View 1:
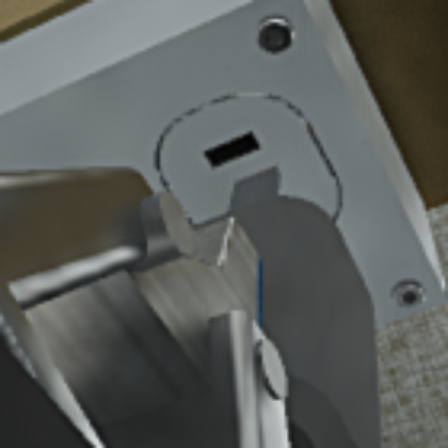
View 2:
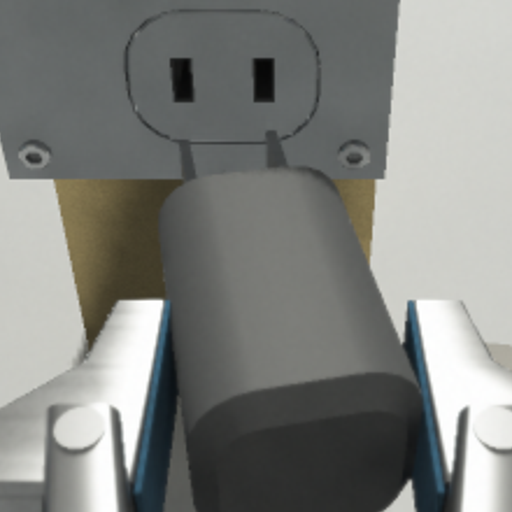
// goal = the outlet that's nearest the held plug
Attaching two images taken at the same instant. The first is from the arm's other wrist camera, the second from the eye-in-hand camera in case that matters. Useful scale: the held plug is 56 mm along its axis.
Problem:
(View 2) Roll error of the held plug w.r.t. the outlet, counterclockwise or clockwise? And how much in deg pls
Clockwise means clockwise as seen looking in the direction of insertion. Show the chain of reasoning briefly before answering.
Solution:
Across its tip, its midline runs from (180, 157) to (275, 146)
Matched to the outlet, that would run from (180, 157) to (275, 146)
So it's rolled about 0°
Answer: 0 degrees

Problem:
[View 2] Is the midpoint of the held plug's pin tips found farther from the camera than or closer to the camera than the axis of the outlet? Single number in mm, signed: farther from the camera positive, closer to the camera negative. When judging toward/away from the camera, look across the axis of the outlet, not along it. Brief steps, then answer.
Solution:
View 2: tip at (228, 151), outlet at (223, 80)
View 1: tip at (277, 215), outlet at (250, 181)
Let g be the gap along the axis, d the offset away from view 2's camera, and s the offset to the right in view 2
s ≈ 1.9 mm
In view 2 it looks 10.2 mm out along the axis: 0.52 g + 0.86 d - 0.01 s = 10.2
In view 1 it looks 4.8 mm out along the axis: 0.57 g - 0.24 d - 0.78 s = 4.8
Solving: g = 12.8 mm, d = 4.2 mm
Answer: 4.2

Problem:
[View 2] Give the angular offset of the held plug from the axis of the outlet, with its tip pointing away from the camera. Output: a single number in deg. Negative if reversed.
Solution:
2

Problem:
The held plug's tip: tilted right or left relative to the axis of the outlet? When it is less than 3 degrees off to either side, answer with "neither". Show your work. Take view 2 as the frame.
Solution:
Tip at (228, 151)
50 mm back along its center line: (299, 424)
If it were straight, that would be at (200, 436)
The difference has a component of 96.2 px right
At about 9.77 px/mm, that's 96.2 / 9.77 = 9.8 mm
Its rear end leans asin(9.8 / 50) = 11° that way, so its tip points left
Answer: left
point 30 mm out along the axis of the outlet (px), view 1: (254, 317)
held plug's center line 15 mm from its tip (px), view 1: (270, 269)
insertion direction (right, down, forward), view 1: [-0.02, -0.58, 0.81]
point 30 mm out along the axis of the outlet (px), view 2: (209, 201)
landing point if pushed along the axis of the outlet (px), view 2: (232, 105)
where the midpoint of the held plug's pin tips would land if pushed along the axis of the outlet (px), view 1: (274, 164)

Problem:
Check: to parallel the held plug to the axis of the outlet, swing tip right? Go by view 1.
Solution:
no

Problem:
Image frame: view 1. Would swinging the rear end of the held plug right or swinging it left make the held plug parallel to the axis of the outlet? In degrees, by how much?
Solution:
5 degrees right
